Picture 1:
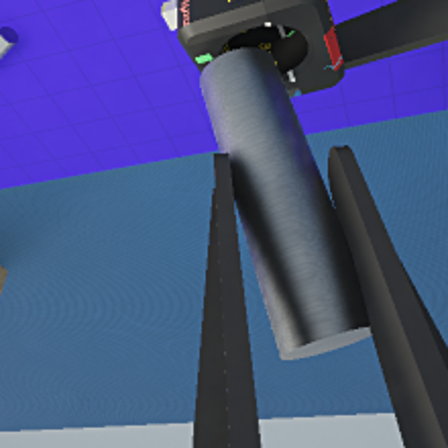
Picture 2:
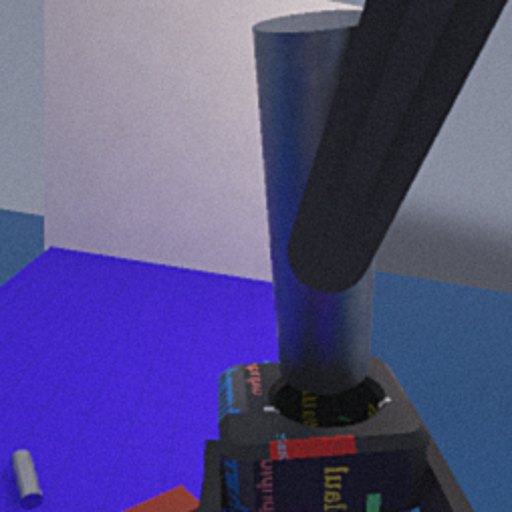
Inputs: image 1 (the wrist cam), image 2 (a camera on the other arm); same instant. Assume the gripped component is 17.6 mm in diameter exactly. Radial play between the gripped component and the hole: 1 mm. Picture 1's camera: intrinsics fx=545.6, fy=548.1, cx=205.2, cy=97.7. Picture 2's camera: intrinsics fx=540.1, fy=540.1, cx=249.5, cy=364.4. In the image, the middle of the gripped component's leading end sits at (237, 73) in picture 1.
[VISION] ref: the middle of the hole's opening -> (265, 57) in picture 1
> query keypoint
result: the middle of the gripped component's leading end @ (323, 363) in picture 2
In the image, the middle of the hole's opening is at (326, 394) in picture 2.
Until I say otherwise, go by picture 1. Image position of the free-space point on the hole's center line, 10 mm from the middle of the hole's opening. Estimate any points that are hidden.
(271, 94)
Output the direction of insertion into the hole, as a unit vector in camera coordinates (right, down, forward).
[-0.05, -0.83, 0.55]
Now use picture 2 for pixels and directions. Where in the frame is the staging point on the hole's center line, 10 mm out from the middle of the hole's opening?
(327, 346)
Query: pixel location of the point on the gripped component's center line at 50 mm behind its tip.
(320, 83)
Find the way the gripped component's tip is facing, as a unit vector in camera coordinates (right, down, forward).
[0.10, 0.77, 0.63]
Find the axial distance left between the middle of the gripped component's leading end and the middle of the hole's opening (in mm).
2.8 mm
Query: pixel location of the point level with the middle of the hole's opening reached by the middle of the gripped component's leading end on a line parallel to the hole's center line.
(323, 376)
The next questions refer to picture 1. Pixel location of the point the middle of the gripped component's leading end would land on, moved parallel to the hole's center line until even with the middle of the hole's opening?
(236, 63)
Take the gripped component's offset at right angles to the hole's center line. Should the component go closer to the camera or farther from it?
Closer
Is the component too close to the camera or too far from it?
Too far
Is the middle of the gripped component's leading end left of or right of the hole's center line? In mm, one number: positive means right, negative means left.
-6.7
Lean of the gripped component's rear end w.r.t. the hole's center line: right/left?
right
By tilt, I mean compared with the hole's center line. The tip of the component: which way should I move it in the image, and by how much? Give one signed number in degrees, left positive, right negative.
-11°
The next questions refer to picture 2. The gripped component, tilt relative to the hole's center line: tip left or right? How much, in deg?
right, 1°
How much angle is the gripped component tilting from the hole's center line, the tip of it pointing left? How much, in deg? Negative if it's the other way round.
-1
